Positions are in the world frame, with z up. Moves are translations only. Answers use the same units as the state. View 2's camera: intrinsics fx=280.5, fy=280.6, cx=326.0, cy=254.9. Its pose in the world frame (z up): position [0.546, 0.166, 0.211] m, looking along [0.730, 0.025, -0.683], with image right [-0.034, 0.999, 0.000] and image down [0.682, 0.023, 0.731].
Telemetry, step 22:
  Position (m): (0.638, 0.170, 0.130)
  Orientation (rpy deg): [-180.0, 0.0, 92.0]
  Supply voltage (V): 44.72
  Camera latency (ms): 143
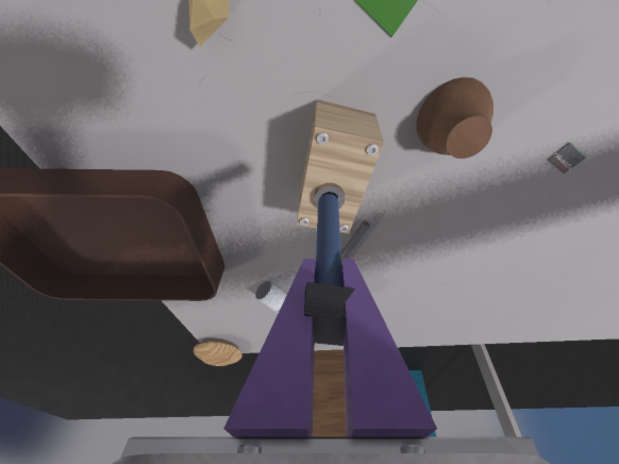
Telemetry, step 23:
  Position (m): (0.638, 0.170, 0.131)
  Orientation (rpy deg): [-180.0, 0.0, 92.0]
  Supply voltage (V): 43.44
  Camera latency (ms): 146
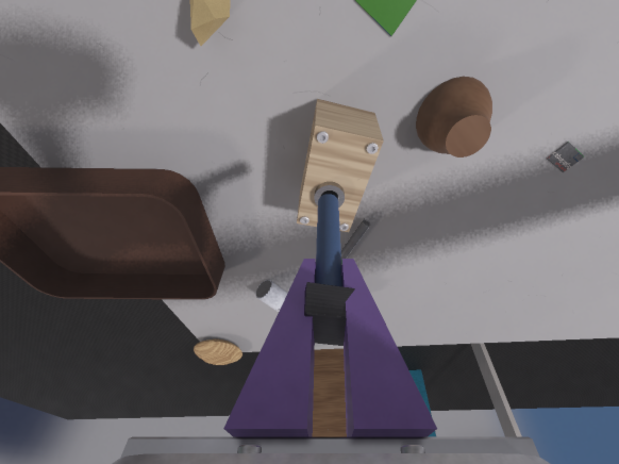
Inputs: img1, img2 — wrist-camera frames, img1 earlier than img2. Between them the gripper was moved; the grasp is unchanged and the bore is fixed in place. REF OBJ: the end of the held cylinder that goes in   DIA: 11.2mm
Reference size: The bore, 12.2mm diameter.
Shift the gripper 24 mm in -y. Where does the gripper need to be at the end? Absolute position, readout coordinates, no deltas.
(0.638, 0.146, 0.131)
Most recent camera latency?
146 ms
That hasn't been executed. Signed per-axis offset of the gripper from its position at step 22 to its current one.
(0.000, 0.000, 0.001)
